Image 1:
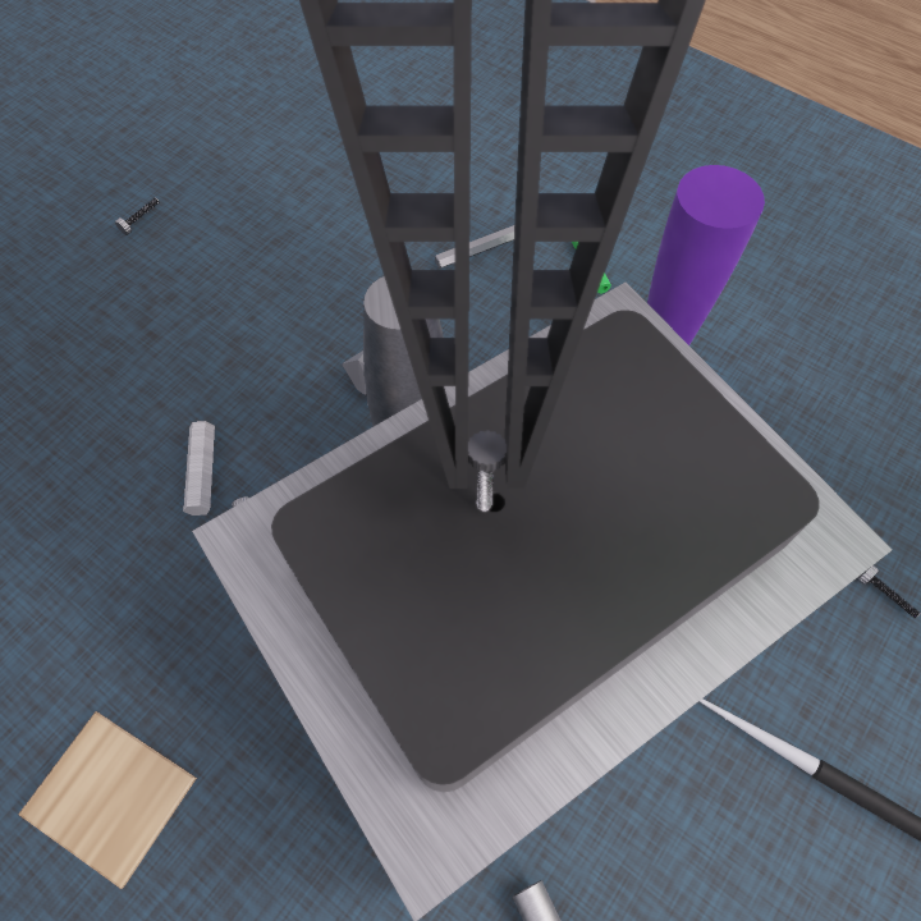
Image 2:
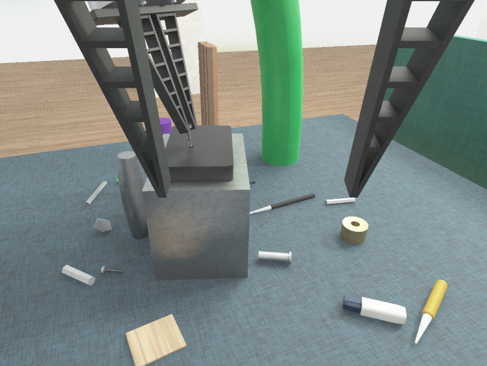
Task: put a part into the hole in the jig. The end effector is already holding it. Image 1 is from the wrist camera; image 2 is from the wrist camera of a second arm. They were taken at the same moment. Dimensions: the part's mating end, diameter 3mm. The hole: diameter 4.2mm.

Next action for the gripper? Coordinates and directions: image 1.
Swing the part's tail end 5° to the near side, pivoting on its tip. Shift the part 2 mm right and 1 mm to the far side. Then guide it straight in.
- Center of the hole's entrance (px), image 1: (494, 501)
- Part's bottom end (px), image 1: (484, 505)
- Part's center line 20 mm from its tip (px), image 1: (486, 449)
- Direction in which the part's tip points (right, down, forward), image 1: [0.00, 0.53, 0.85]
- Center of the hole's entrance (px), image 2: (190, 146)
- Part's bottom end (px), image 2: (190, 146)
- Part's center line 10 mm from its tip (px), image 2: (189, 136)
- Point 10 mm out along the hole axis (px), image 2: (190, 136)
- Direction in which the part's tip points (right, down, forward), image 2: [0.06, 0.88, 0.47]
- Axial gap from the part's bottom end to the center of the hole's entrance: 1 mm
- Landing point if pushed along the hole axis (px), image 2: (190, 147)
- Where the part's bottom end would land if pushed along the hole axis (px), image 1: (483, 507)
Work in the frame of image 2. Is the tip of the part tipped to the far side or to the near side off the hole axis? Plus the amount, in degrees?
Near side, 3°
